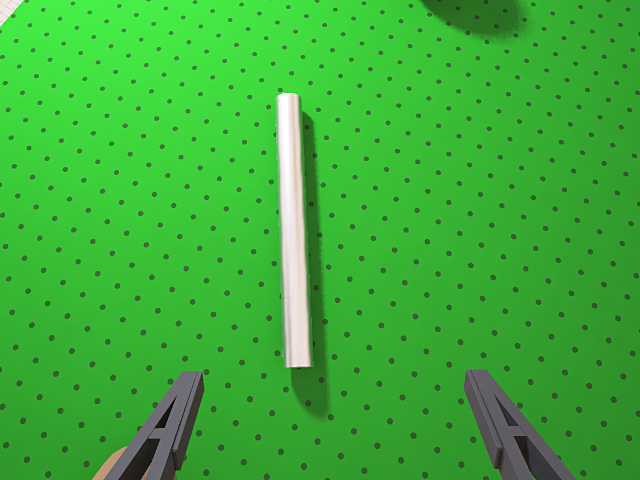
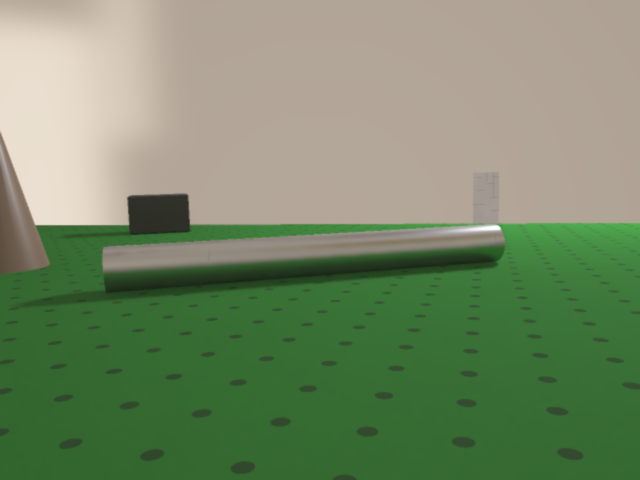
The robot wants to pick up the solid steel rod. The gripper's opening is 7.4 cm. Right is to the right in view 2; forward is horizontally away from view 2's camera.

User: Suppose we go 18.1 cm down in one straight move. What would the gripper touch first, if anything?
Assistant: Nothing
